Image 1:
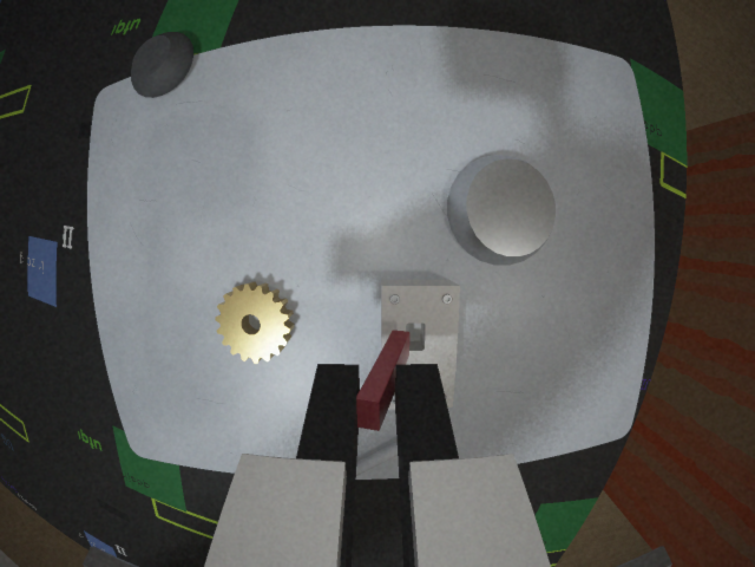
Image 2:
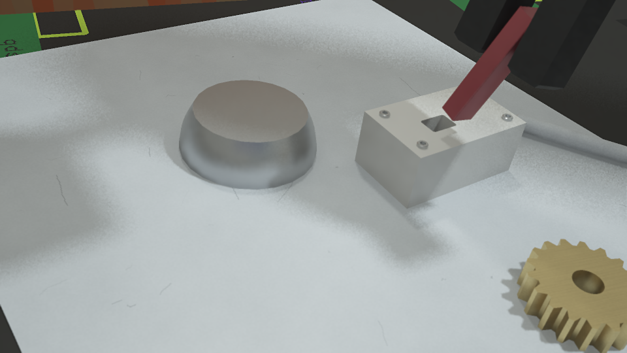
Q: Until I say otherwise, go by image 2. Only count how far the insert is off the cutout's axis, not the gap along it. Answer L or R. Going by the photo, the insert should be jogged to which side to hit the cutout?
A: L
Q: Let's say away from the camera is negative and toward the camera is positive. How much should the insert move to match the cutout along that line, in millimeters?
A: -4 mm
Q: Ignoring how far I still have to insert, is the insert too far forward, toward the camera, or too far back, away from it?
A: It's too far forward.
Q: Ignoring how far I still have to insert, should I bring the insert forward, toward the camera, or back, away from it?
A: I should bring it back.
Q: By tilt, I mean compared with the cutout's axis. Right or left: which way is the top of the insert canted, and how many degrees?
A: Right, 19 degrees
